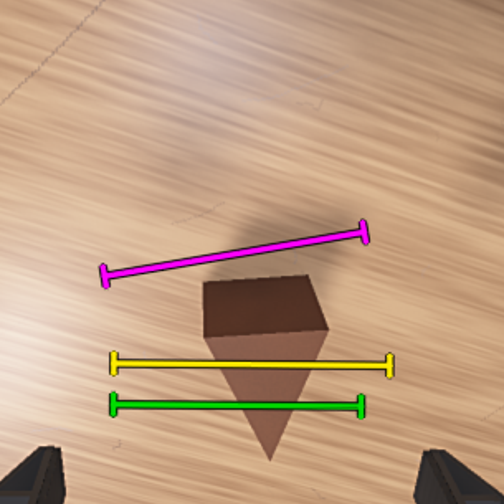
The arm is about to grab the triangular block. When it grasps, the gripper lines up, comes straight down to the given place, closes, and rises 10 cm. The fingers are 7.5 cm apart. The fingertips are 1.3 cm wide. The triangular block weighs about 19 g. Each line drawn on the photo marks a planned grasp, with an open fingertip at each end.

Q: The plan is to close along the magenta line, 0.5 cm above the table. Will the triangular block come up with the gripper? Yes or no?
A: No
